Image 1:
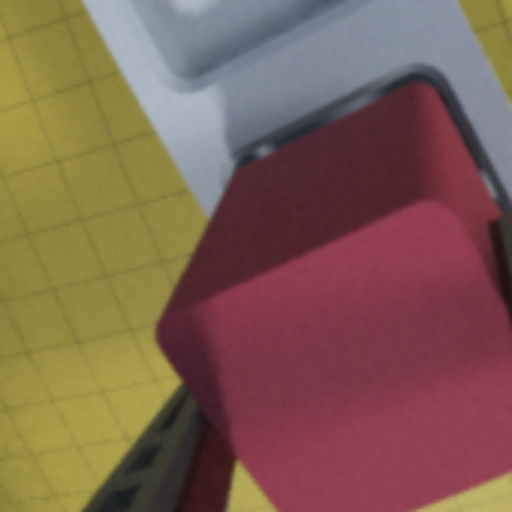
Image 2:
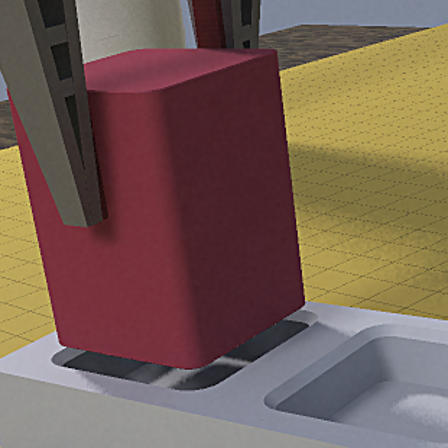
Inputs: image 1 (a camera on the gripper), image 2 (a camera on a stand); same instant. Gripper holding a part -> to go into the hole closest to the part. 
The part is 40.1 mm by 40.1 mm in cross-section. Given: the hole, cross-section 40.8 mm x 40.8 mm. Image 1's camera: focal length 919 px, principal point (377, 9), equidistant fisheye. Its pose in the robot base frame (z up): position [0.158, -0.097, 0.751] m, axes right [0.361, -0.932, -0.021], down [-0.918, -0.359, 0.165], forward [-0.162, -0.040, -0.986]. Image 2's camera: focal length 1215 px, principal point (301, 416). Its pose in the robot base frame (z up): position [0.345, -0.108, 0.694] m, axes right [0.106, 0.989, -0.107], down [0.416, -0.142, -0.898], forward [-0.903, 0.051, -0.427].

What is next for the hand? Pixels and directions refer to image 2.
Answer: It's lined up and straight, so slide it straight in.
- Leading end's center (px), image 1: (377, 224)
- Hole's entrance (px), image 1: (377, 216)
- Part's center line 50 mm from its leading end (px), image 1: (368, 377)
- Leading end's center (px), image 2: (183, 323)
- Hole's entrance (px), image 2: (186, 337)
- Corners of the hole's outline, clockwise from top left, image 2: (52, 359), (175, 295), (316, 316), (199, 389)
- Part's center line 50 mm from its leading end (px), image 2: (146, 86)
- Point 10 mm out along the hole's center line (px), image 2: (179, 294)
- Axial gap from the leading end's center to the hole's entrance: 3.3 mm
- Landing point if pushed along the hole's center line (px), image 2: (185, 337)
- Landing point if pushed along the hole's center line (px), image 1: (377, 216)
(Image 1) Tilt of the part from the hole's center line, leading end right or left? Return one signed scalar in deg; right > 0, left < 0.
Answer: 0
